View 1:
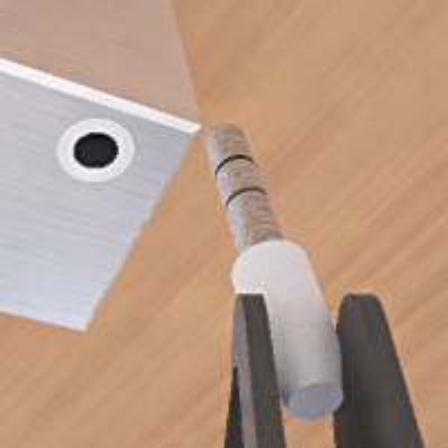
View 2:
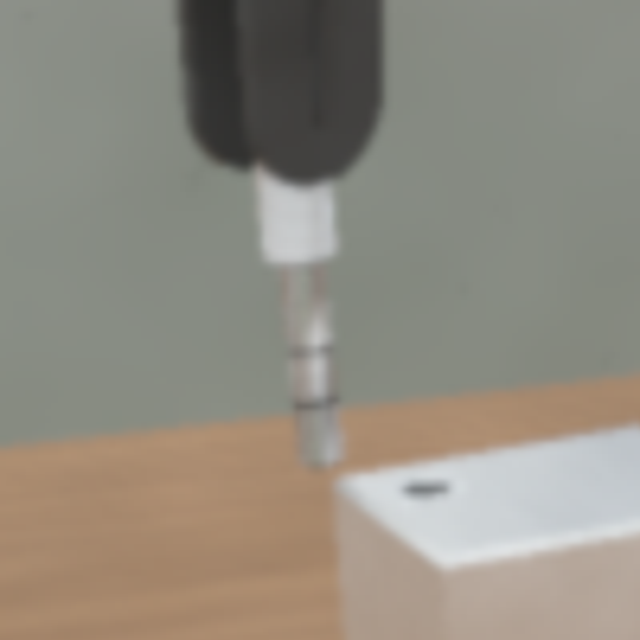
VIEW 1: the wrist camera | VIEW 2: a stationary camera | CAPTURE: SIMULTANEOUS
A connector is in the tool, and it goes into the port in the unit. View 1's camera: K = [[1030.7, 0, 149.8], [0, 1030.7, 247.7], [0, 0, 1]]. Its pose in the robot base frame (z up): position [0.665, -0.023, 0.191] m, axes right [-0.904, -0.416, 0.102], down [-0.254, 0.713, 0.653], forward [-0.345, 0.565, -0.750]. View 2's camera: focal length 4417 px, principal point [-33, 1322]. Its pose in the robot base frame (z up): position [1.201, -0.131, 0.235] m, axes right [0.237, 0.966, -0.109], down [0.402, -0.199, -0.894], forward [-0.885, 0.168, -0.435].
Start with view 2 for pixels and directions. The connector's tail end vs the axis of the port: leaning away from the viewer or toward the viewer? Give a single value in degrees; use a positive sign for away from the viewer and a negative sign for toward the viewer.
2
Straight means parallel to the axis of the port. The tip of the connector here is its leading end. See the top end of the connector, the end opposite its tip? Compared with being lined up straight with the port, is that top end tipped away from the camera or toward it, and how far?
Away from the camera, 2 degrees.
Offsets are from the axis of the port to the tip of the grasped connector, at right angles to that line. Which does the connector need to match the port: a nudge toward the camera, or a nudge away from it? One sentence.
It needs a nudge toward the camera.
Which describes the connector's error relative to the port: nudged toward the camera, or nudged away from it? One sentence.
It's nudged away from the camera.
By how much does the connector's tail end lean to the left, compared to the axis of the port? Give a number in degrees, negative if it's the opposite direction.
1
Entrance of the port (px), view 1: [95, 150]
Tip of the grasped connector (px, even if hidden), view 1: [223, 137]
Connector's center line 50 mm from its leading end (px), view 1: [309, 385]
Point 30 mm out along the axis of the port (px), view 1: [110, 285]
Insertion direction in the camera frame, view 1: [-0.10, -0.65, 0.75]
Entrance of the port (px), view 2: [425, 489]
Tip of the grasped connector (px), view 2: [321, 465]
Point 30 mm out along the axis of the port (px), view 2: [412, 275]
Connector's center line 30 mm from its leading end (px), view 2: [300, 255]
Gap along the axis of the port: 1.0 mm
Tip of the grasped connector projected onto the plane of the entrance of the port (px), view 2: [322, 472]
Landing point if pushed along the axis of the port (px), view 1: [222, 133]
